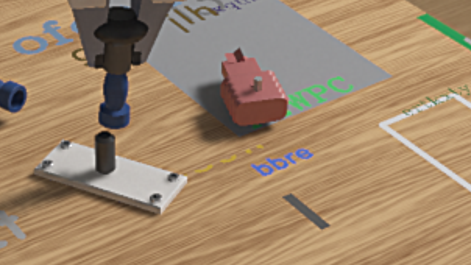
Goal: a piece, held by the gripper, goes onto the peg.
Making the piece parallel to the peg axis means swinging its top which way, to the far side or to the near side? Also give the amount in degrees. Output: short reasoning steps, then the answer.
If it were straight, the piece would be seen about 56° from end-on
It's seen about 59° from end-on
Its top leans 59 - 56 = 3° to the far side, so its leading end points to the near side
Answer: Near side, 3 degrees

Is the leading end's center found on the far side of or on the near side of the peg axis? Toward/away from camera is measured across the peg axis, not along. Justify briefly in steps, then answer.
Leading end at (114, 121), peg at (104, 134)
Gap along the axis ≈ 3.3 mm
Pushed straight on, it lands at (114, 126)
Its miss has a component of 7.8 px to the far side
Scale that way ≈ 1.08 px/mm
Offset = 7.8 / 1.08 = 7.2 mm
Answer: Far side

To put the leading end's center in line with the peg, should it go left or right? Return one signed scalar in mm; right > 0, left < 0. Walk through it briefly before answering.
Leading end at (114, 121), peg at (104, 134)
Gap along the axis ≈ 3.3 mm
Pushed straight on, it lands at (114, 126)
Its miss has a component of 9.9 px right
Scale that way ≈ 1.89 px/mm
Offset = 9.9 / 1.89 = 5.2 mm
Answer: -5.2

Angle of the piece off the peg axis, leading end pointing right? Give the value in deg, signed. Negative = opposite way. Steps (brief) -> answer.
Leading end at (114, 121)
50 mm back along its center line: (118, 35)
If it were straight, that would be at (111, 38)
The difference has a component of 6.8 px right
At about 1.99 px/mm, that's 6.8 / 1.99 = 3.4 mm
Its top leans asin(3.4 / 50) = 4° that way, so its leading end points left
Answer: -4
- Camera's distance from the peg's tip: 66.7 cm
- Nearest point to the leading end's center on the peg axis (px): (104, 129)
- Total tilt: 5 degrees
